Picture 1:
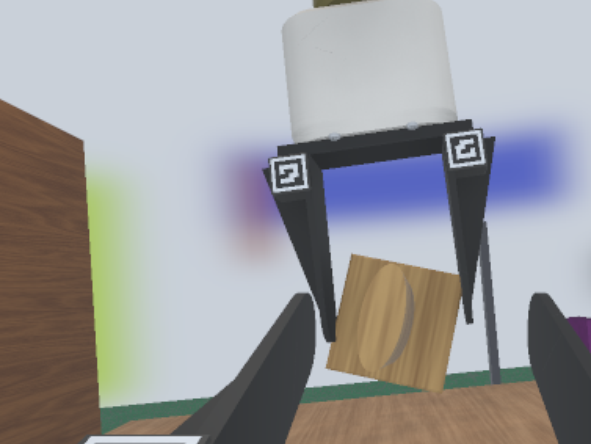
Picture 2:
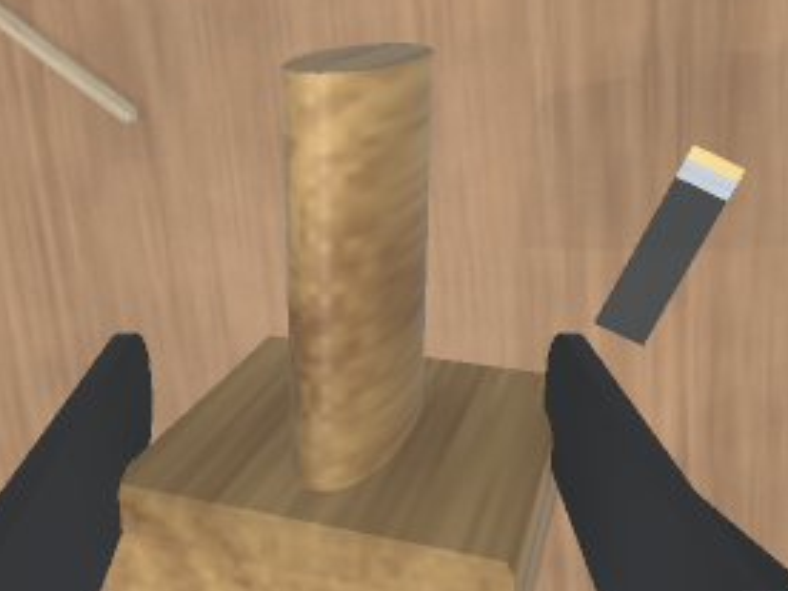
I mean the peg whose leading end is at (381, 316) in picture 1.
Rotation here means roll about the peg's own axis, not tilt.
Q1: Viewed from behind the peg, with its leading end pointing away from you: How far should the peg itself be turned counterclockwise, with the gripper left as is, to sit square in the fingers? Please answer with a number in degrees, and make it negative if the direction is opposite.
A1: -19.0

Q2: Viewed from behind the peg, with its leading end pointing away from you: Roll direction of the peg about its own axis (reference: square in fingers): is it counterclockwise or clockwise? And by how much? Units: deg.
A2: Counterclockwise, 19.0°

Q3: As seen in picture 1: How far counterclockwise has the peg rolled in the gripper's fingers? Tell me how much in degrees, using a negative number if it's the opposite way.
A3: -19.0

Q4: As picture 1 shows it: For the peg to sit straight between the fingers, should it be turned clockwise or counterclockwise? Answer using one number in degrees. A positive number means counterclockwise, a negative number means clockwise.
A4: +19.0
